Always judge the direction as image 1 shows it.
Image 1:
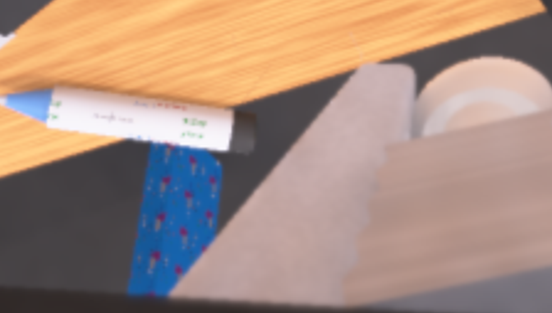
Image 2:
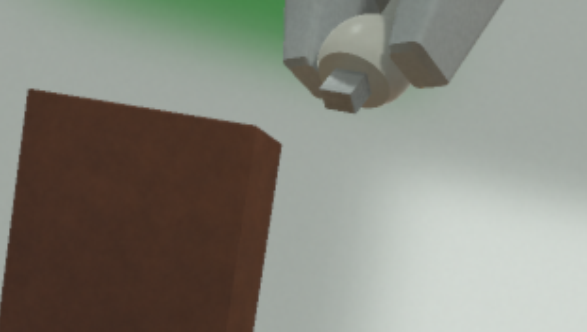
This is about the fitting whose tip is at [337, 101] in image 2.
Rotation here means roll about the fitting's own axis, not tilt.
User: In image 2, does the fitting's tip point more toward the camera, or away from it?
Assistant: Toward
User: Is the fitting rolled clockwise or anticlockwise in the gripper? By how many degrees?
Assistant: Anticlockwise, 16°
